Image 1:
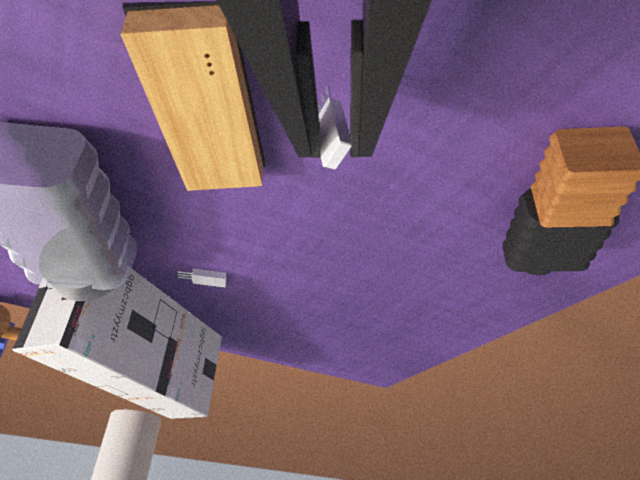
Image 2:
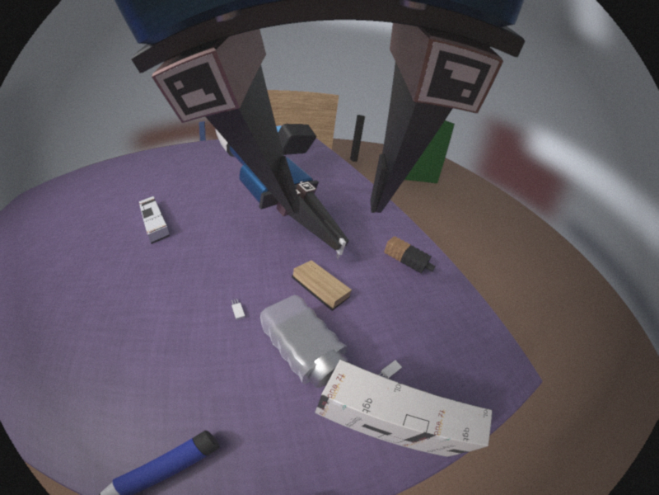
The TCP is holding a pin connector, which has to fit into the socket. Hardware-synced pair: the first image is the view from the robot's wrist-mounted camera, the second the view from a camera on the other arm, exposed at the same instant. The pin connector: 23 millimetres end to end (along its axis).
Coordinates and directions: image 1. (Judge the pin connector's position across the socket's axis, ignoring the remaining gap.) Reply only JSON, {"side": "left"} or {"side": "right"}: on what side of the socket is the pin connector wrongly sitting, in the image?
{"side": "right"}
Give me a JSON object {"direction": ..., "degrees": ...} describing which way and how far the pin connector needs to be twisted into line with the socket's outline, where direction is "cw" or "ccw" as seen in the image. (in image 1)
{"direction": "ccw", "degrees": 29}
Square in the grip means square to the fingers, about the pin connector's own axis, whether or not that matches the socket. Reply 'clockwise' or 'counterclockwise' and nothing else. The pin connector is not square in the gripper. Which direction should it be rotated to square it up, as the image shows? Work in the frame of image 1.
counterclockwise
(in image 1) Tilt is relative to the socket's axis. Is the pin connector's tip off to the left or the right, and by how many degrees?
The left, 6°
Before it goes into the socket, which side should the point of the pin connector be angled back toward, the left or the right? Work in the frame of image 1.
It should be angled back toward the right.
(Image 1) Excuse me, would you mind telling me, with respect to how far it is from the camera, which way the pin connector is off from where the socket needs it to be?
Too far from the camera
